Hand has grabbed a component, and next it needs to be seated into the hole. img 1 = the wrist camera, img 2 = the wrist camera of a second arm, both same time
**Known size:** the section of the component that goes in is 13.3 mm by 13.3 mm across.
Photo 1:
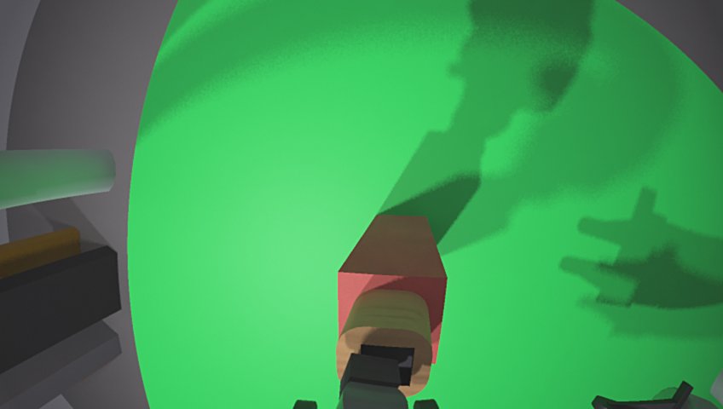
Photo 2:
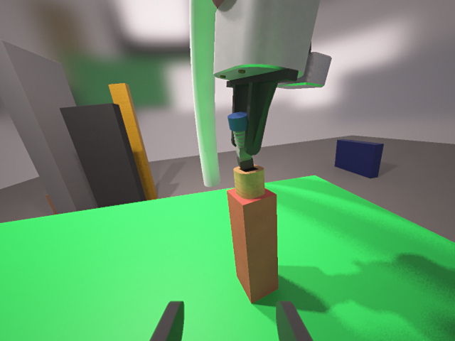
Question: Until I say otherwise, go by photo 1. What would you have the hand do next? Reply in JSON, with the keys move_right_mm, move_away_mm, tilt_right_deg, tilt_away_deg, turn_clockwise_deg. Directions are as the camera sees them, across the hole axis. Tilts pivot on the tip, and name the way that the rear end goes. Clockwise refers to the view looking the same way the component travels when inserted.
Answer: {"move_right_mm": 5.0, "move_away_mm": -0.7, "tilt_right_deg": -10, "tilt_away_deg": -8, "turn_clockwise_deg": -15}
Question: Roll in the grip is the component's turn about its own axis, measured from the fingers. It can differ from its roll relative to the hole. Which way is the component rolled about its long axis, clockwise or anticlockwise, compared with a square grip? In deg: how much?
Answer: 15.0° clockwise
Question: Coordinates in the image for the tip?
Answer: [368, 370]
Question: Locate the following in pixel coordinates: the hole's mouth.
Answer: [386, 366]
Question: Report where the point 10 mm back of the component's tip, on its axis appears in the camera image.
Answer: [368, 397]
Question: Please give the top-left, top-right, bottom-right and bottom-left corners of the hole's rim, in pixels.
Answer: [360, 344], [414, 347], [410, 386], [360, 382]
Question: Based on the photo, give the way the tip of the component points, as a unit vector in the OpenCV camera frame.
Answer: [0.00, -0.29, 0.96]
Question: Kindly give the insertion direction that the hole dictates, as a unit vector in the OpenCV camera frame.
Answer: [0.16, -0.13, 0.98]
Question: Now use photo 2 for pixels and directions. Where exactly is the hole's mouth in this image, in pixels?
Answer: [248, 168]
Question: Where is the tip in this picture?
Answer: [245, 165]
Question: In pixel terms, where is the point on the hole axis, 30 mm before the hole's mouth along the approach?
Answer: [246, 138]
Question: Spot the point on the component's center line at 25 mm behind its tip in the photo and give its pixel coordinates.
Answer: [242, 142]
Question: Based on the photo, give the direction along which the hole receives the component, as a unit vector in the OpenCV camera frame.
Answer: [0.11, 0.95, 0.30]
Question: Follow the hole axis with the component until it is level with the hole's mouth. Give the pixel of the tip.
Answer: [245, 167]
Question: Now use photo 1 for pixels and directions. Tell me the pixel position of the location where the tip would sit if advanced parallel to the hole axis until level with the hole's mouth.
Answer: [369, 365]
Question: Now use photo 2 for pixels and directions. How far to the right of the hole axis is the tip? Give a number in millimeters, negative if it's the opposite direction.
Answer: -2.6
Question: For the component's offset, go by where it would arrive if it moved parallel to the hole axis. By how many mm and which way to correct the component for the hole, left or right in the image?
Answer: 2.6 mm right
